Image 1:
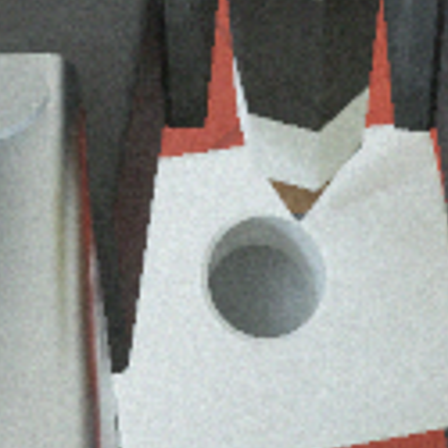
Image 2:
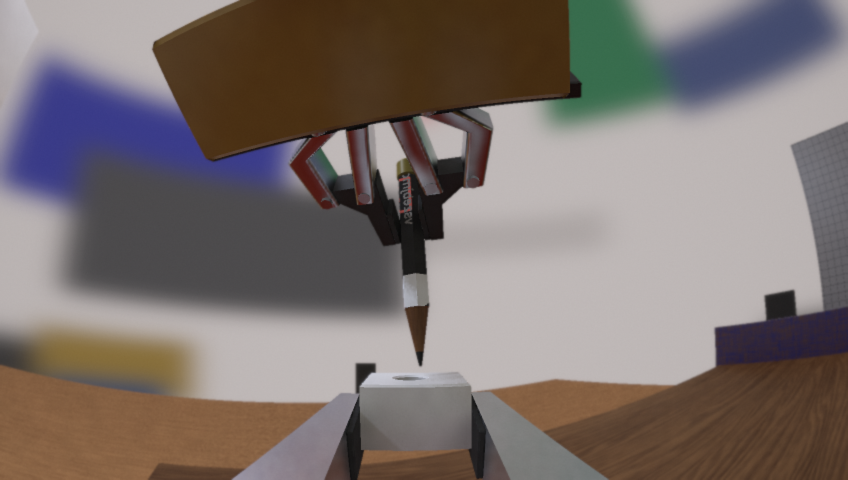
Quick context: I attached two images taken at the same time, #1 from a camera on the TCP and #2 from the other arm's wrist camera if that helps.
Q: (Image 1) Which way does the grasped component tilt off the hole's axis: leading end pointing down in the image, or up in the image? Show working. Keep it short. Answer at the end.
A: Leading end at (299, 216)
30 mm back along its center line: (300, 96)
If it were straight, that would be at (330, 151)
The difference has a component of 56.0 px up in the image
At about 12.46 px/mm, that's 56.0 / 12.46 = 4.5 mm
Its tail end leans asin(4.5 / 30) = 9° that way, so its leading end points down in the image
Final answer: down
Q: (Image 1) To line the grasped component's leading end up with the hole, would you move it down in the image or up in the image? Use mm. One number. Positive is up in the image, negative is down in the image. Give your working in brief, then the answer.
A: Leading end at (299, 216), hole at (267, 274)
Gap along the axis ≈ 3.6 mm
Pushed straight in, it lands at (296, 221)
Its miss has a component of 53.1 px up in the image
Scale that way ≈ 10.03 px/mm
Offset = 53.1 / 10.03 = 5.3 mm
Final answer: -5.3
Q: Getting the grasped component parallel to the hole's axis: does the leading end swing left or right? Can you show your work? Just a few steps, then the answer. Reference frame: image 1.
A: Leading end at (299, 216)
30 mm back along its center line: (300, 96)
If it were straight, that would be at (330, 151)
The difference has a component of 29.0 px left
At about 12.64 px/mm, that's 29.0 / 12.64 = 2.3 mm
Its tail end leans asin(2.3 / 30) = 4° that way, so its leading end points right
Final answer: left
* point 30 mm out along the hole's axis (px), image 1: (288, 227)
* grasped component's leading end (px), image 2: (420, 366)
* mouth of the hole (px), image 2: (410, 377)
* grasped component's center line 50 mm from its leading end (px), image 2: (412, 243)
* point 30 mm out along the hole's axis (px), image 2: (409, 296)
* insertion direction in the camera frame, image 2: [0.01, 0.98, -0.21]
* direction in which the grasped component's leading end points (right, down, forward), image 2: [0.07, 0.93, -0.37]
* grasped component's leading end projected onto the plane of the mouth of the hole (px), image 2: (420, 375)
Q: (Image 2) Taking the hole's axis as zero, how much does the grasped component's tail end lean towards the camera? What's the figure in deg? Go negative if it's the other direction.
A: -9
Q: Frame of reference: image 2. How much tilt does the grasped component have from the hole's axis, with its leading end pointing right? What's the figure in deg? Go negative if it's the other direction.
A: +3
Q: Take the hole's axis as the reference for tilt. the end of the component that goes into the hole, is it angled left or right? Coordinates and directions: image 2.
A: right
